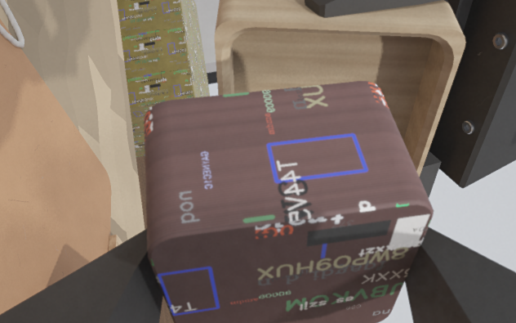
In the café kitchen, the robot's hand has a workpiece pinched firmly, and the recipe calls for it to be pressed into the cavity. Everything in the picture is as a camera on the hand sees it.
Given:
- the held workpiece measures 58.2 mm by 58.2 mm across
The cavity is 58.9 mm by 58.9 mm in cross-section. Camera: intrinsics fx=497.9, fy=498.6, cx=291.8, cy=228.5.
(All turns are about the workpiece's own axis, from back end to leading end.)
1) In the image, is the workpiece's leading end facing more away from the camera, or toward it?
Away
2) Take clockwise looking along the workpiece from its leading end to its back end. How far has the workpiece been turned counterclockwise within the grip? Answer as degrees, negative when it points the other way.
+1
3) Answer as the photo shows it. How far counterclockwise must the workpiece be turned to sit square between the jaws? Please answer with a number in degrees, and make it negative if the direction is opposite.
+1
